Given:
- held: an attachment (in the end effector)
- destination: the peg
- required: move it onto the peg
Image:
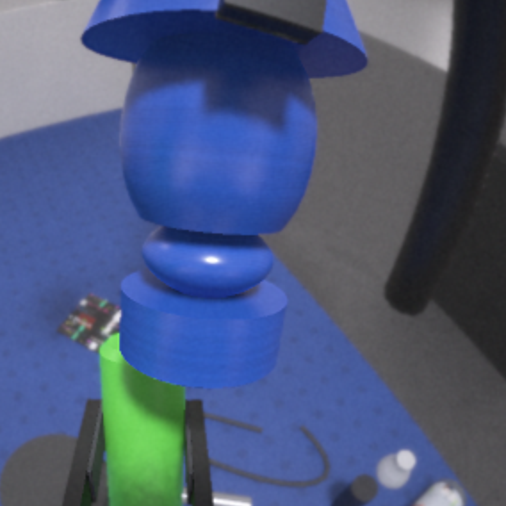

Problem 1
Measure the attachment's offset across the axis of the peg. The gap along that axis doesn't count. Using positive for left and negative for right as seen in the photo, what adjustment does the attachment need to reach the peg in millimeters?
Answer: +12.0 mm

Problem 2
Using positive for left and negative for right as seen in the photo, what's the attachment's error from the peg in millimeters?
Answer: -12.0 mm

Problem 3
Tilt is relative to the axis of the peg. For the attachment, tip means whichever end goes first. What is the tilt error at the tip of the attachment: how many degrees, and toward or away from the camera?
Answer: 5° away from the camera

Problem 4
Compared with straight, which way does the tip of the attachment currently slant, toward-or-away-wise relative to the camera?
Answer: Away from the camera

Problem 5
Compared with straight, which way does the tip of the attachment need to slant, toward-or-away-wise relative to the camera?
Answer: Toward the camera

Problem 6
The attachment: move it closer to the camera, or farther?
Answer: Farther

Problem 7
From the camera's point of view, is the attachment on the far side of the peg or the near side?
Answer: The near side

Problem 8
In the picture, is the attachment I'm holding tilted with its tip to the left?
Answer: Yes

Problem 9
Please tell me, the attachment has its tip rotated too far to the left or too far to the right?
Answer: Too far to the left.

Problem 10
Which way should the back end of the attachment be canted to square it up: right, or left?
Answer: It should be canted left.
